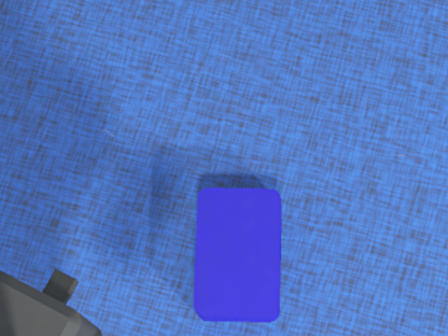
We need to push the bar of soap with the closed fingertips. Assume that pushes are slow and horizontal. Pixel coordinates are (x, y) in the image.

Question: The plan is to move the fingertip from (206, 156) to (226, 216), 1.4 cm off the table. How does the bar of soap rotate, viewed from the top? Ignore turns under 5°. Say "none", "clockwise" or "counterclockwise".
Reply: none
